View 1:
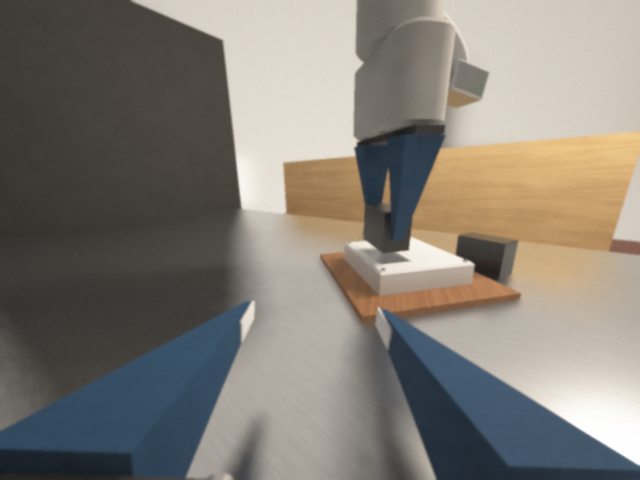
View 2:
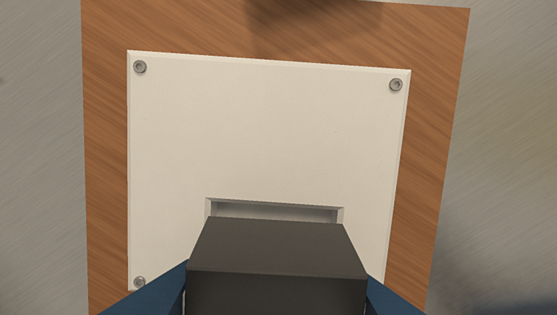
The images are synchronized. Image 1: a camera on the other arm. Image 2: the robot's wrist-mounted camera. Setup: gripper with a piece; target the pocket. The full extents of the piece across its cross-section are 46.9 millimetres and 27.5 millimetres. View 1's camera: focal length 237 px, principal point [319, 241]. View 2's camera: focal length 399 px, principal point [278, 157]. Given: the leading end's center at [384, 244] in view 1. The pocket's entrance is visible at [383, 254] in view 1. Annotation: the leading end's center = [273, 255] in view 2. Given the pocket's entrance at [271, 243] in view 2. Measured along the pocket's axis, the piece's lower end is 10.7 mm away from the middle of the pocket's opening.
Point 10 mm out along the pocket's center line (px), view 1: [384, 245]
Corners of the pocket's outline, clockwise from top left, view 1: [361, 249], [385, 246], [409, 260], [381, 263]
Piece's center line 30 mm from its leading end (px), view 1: [386, 216]
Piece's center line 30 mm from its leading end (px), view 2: [273, 302]
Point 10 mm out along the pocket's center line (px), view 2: [270, 254]
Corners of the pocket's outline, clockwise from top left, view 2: [210, 202], [338, 211], [331, 282], [207, 274]
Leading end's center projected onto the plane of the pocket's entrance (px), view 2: [273, 243]
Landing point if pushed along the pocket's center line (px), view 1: [383, 254]
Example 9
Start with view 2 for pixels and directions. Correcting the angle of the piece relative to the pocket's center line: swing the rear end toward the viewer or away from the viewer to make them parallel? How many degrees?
0.0°
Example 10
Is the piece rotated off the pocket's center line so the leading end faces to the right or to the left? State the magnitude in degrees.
Left, 2.0°
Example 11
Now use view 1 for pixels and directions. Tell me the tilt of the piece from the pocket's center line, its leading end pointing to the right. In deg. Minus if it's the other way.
-0.9
